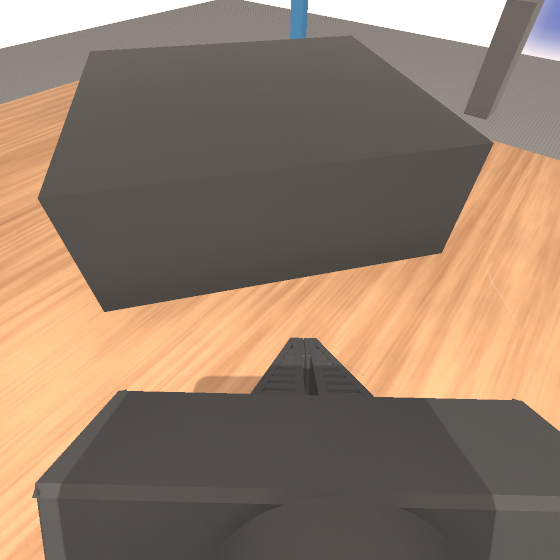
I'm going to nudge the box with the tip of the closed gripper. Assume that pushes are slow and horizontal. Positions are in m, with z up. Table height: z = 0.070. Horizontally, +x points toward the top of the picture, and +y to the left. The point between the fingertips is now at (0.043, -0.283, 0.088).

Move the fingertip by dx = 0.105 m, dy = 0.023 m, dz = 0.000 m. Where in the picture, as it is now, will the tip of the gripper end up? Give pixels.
(261, 214)

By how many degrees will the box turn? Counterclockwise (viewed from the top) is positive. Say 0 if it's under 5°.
0

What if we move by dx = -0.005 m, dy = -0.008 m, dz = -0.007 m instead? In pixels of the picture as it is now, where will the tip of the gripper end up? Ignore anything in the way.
(320, 373)

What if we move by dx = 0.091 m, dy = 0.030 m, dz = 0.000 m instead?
(249, 228)
